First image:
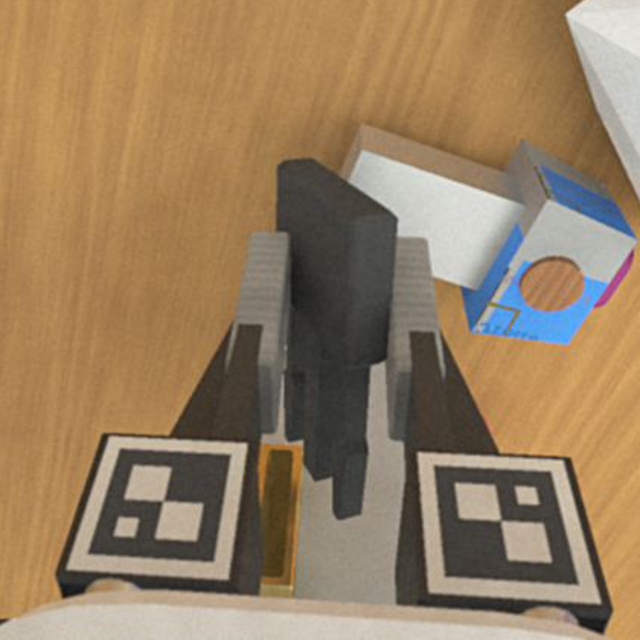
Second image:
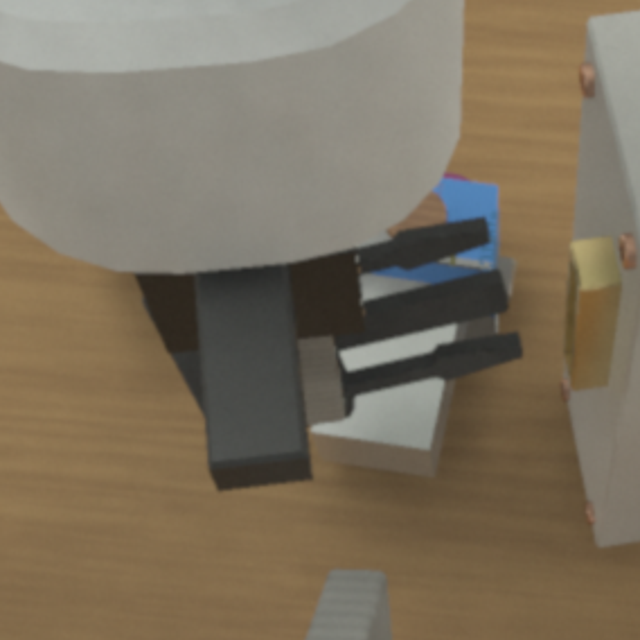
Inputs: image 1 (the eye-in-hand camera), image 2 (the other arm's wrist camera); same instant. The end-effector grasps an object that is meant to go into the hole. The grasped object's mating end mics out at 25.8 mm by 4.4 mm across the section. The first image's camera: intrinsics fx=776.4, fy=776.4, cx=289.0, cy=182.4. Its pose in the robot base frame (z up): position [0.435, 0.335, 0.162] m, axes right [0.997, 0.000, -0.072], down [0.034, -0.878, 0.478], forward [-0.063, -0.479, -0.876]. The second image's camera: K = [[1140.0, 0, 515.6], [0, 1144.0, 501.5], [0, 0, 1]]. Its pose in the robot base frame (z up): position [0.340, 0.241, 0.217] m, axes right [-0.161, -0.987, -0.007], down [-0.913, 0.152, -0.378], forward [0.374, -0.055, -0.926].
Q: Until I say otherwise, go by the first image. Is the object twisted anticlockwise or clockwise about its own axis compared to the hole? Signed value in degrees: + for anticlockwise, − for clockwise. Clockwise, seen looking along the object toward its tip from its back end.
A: 26

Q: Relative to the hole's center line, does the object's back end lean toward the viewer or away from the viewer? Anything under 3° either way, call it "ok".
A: away

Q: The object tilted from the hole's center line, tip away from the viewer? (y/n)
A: no

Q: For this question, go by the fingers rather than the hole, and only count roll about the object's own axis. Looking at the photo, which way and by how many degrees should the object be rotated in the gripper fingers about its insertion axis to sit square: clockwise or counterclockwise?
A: clockwise, 26°

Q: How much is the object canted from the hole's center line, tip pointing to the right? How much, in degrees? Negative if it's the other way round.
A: -1
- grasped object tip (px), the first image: [320, 471]
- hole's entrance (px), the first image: [275, 507]
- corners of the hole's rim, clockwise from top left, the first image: [268, 448], [294, 450], [283, 578], [252, 576]
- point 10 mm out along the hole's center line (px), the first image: [274, 468]
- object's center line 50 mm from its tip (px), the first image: [331, 195]
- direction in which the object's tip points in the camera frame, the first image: [-0.02, 0.95, 0.31]
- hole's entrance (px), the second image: [570, 321]
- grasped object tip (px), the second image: [505, 289]
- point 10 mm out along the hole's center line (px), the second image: [504, 331]
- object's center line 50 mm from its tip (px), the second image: [195, 363]
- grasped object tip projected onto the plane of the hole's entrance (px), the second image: [561, 281]
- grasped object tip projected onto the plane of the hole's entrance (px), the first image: [319, 506]
